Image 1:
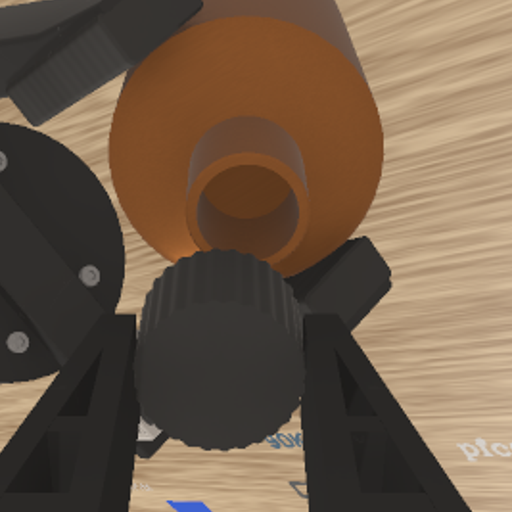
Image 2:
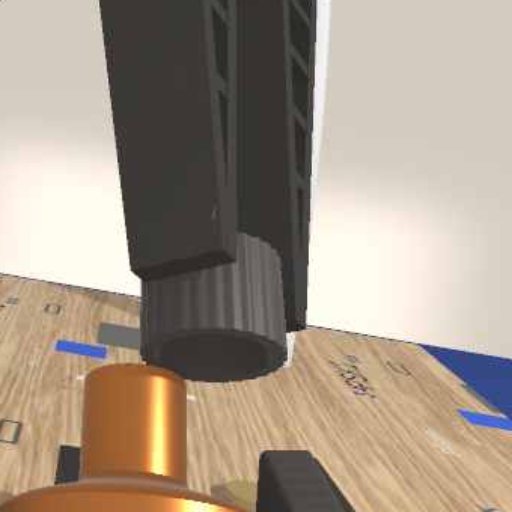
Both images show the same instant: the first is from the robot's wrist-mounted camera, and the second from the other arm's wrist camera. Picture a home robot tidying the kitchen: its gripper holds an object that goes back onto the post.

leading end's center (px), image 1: (220, 321)
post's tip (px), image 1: (247, 214)
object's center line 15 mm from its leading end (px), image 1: (219, 374)
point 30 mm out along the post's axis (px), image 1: (250, 314)
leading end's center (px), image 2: (212, 356)
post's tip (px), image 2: (135, 381)
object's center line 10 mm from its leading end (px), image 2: (210, 297)
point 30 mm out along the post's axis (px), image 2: (138, 223)
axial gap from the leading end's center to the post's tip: 0.4 mm
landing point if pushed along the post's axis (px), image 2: (212, 359)
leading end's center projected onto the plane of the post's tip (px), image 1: (220, 320)
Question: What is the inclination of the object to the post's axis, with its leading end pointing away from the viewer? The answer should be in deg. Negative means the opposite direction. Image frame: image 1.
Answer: 0
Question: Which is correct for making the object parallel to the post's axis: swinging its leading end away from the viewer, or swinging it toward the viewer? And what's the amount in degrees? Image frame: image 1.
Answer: 0°
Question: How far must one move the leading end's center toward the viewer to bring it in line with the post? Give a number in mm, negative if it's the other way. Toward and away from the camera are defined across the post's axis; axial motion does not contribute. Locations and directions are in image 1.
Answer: 15.7
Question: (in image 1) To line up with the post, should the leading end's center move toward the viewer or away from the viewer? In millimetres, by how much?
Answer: toward, 15.7 mm
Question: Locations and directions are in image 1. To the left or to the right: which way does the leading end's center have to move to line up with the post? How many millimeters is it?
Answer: right, 3.7 mm
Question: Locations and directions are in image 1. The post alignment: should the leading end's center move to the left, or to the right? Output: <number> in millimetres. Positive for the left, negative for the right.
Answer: -3.7
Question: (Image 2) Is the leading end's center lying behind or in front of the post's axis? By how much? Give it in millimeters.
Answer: in front, 10.7 mm
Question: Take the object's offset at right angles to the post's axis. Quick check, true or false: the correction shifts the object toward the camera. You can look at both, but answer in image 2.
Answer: False
